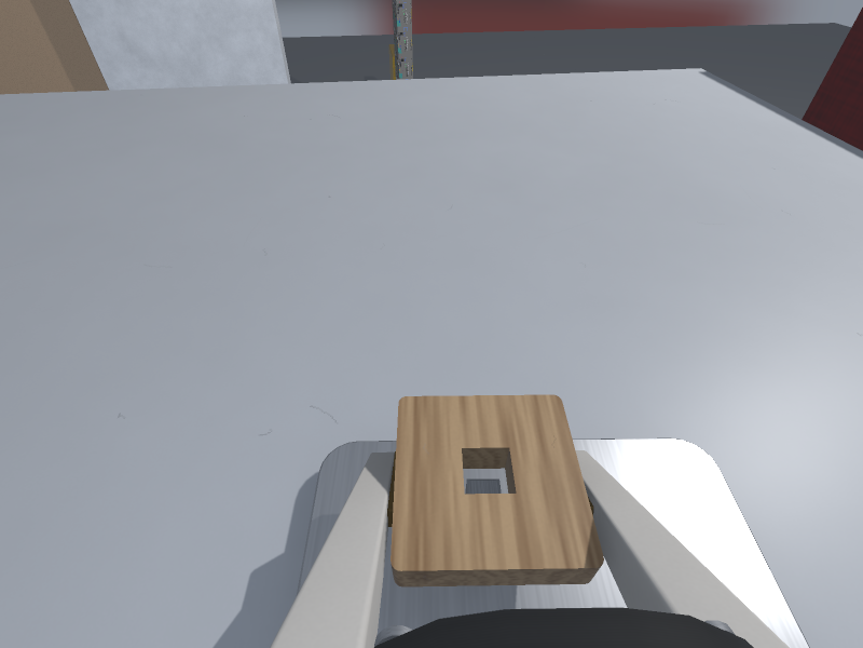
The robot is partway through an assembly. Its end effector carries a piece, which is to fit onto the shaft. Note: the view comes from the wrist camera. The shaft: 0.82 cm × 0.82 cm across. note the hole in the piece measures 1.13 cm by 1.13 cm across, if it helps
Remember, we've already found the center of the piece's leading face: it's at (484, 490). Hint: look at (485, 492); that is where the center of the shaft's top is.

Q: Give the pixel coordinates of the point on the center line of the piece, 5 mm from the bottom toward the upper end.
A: (486, 479)
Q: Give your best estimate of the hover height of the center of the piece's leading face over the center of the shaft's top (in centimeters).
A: 0.1
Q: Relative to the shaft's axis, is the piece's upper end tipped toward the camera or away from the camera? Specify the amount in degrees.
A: 0 degrees
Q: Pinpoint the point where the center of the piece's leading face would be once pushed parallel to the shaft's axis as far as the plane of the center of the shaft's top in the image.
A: (484, 492)
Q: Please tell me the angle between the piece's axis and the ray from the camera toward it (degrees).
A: 27
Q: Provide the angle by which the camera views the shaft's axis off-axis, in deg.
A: 27
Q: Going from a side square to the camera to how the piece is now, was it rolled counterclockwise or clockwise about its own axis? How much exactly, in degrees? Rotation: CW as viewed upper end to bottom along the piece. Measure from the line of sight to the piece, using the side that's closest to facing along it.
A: 14 degrees counterclockwise
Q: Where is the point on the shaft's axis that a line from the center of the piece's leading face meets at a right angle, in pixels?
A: (485, 490)
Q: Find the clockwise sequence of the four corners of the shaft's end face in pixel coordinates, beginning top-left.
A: (470, 480), (496, 480), (499, 505), (472, 506)
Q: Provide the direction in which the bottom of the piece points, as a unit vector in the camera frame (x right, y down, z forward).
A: [0.00, 0.72, 0.69]
